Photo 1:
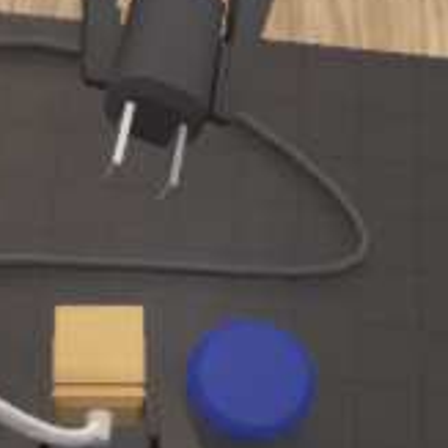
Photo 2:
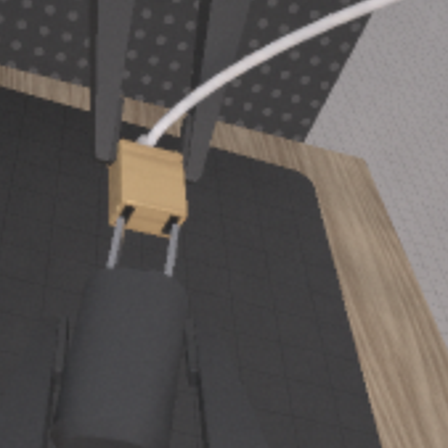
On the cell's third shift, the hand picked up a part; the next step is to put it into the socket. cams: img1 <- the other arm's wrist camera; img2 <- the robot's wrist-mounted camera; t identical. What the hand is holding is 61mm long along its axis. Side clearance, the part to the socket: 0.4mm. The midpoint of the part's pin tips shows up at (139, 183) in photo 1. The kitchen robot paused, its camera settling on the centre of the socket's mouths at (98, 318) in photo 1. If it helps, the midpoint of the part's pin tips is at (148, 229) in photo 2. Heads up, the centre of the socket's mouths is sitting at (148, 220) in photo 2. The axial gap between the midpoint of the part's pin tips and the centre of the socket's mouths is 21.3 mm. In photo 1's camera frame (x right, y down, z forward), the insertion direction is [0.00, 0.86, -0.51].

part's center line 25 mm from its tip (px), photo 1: (157, 100)
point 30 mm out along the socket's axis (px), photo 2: (153, 312)
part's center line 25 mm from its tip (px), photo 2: (133, 311)
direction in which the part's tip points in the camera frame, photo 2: [0.14, -0.77, 0.62]
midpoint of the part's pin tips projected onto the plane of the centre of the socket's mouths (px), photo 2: (144, 163)
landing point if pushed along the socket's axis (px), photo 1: (141, 263)
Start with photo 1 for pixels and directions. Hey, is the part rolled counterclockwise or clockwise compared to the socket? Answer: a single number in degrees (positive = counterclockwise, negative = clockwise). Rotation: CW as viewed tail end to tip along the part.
19.8
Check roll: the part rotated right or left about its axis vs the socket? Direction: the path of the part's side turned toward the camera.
right
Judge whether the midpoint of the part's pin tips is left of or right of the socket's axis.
right
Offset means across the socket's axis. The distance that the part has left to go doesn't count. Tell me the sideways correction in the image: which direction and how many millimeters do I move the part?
Left, 9.0 mm
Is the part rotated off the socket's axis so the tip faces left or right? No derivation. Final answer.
left
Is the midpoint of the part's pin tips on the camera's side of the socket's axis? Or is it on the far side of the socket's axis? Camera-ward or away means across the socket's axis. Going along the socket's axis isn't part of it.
camera's side
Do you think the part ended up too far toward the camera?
Yes
